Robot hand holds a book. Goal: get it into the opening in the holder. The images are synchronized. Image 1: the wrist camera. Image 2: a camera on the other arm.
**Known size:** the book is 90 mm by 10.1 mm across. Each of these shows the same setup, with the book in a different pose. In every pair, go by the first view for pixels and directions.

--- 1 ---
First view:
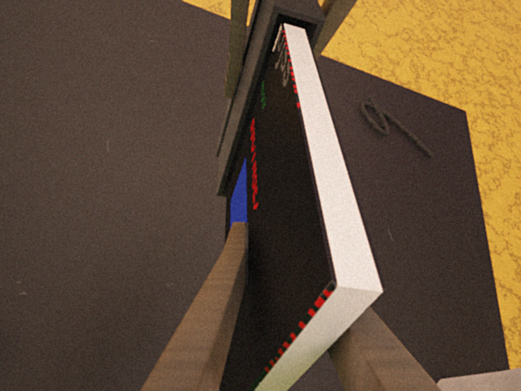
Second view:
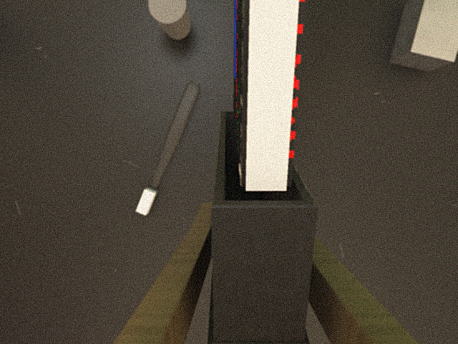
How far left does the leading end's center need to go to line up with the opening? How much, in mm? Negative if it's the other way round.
-0.7
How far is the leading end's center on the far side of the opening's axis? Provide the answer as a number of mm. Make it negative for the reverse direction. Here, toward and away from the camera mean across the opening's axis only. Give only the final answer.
-0.2
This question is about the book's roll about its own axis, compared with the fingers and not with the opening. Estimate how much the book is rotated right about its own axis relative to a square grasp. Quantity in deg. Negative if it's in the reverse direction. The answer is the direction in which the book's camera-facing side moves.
+14.9
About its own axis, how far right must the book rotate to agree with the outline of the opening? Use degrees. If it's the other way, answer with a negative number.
0.0
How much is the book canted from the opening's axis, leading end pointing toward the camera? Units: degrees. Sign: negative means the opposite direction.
+0.1
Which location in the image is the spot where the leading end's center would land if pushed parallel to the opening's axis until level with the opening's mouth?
[259, 123]
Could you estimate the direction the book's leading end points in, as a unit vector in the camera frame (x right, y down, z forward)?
[-0.03, -0.71, 0.71]

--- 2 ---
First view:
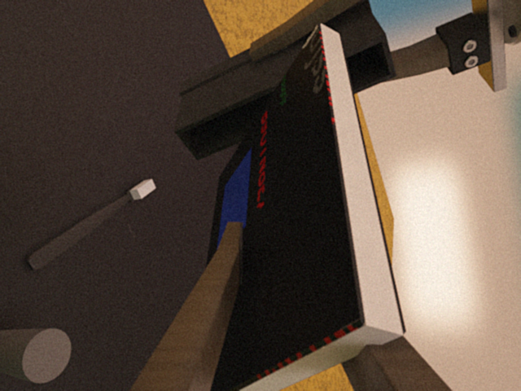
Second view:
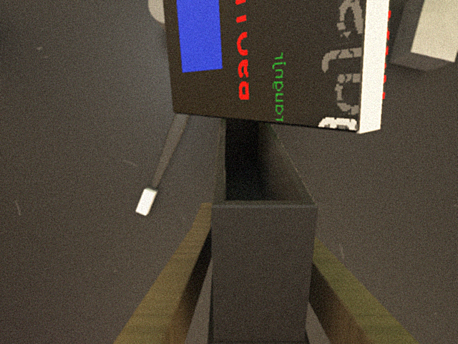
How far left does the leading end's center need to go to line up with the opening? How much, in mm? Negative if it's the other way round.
-4.9
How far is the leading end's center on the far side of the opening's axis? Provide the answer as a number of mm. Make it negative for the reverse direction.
+2.1
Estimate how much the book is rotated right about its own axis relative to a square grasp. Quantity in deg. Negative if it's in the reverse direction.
+26.0
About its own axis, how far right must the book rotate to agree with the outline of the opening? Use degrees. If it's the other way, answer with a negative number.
+36.0
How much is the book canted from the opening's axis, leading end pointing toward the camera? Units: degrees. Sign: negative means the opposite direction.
+4.5
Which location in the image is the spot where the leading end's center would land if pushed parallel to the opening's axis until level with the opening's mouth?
[269, 110]
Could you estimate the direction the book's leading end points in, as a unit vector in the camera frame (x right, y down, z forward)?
[0.04, -0.75, 0.66]

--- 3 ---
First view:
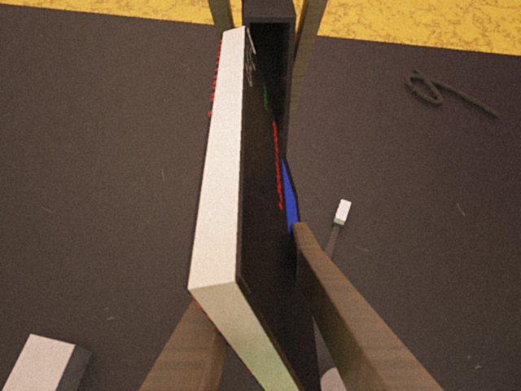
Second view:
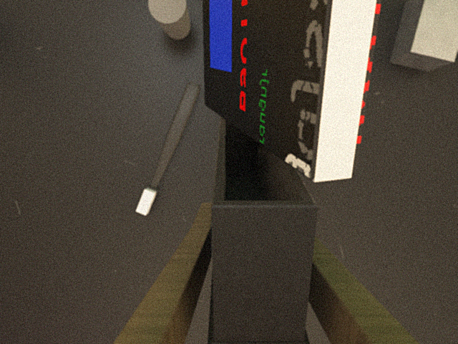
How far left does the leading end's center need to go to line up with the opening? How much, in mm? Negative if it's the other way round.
-0.5
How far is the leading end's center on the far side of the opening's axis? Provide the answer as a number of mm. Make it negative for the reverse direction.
-3.5
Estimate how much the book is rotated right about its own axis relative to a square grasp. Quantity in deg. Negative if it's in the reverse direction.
-17.4
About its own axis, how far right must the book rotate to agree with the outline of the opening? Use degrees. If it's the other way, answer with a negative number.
+16.4
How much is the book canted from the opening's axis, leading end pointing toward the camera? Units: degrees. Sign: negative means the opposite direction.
0.0
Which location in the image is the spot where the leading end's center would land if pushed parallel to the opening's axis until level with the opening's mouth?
[265, 122]
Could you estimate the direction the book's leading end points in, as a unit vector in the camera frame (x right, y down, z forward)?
[-0.01, -0.69, 0.72]
